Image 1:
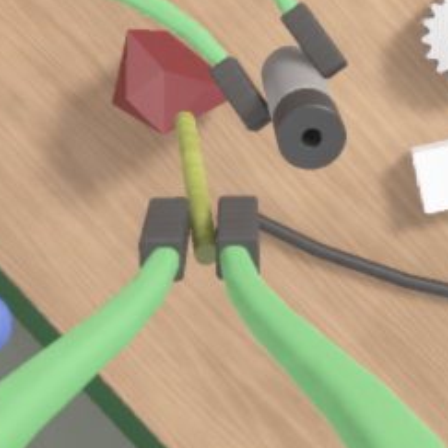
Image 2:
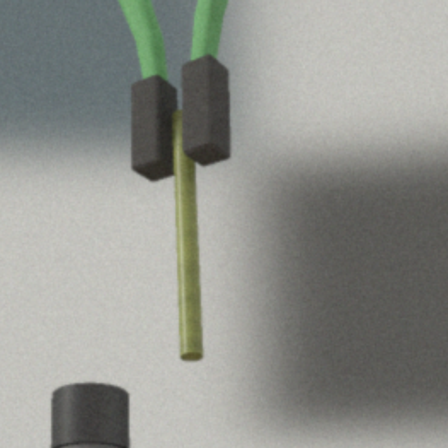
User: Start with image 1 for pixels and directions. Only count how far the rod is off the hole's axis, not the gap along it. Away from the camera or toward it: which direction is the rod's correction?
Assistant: Away from the camera.

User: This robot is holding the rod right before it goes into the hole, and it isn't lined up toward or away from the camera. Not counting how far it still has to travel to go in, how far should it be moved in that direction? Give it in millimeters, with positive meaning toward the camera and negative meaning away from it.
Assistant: -9.1 mm

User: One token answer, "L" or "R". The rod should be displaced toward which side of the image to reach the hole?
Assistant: R

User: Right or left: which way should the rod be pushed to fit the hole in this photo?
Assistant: It should be pushed to the right.

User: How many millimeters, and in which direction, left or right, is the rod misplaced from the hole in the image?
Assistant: 25.6 mm, left

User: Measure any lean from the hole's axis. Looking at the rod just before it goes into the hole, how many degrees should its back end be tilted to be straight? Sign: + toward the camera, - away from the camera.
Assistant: +5°

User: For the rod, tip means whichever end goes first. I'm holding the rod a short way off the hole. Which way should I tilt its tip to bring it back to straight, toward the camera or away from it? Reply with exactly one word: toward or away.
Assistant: away

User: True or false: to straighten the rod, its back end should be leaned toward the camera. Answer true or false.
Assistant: true

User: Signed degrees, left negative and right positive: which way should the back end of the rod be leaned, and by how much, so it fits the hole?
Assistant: -3°
